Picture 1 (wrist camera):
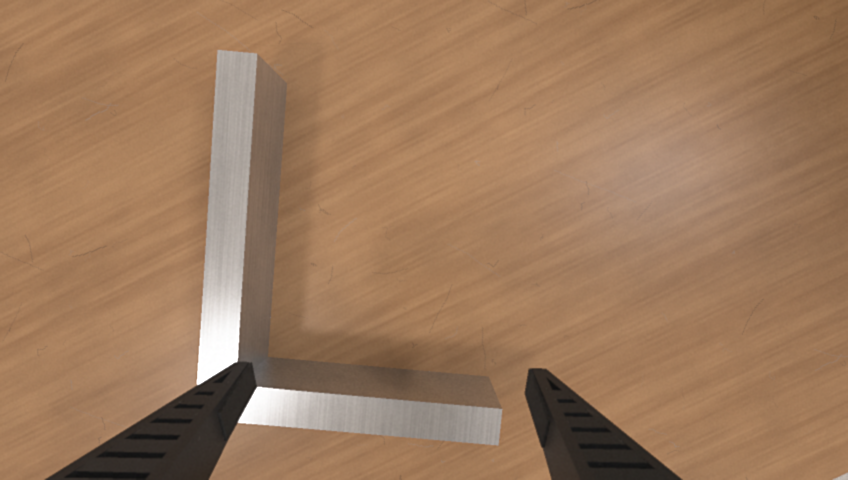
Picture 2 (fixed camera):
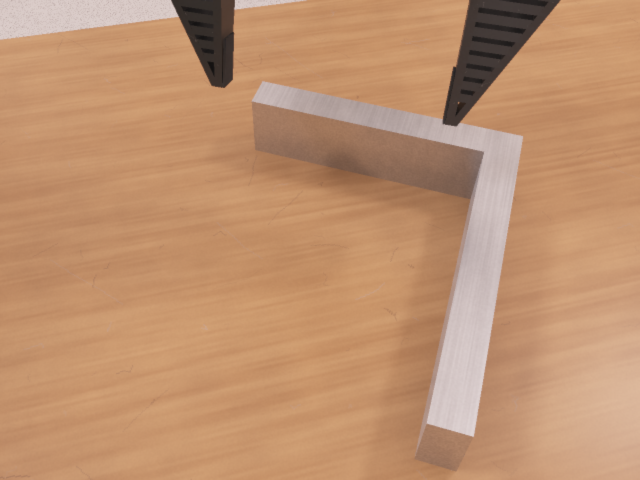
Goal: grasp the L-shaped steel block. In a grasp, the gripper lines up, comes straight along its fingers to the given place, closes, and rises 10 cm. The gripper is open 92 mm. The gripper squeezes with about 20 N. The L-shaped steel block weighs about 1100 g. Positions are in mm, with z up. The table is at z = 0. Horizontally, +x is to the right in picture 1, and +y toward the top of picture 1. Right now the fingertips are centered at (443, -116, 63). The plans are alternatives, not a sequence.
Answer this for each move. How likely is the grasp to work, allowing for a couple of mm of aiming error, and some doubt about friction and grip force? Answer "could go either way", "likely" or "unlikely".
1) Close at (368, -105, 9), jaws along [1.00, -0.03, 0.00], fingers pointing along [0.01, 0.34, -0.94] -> likely
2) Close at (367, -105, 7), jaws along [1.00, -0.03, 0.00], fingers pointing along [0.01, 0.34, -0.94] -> likely
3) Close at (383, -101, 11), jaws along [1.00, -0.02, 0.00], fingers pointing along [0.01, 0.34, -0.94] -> likely
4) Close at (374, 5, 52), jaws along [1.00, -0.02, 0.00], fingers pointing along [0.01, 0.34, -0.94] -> unlikely
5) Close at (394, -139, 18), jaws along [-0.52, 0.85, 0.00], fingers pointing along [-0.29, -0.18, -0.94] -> unlikely
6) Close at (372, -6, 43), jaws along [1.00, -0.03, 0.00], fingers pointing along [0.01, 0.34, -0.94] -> unlikely
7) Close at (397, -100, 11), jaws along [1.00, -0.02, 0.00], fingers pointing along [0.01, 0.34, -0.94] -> likely
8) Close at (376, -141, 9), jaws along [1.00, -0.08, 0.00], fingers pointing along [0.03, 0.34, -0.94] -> unlikely
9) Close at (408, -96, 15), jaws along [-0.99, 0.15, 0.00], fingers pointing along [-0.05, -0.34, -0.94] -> could go either way
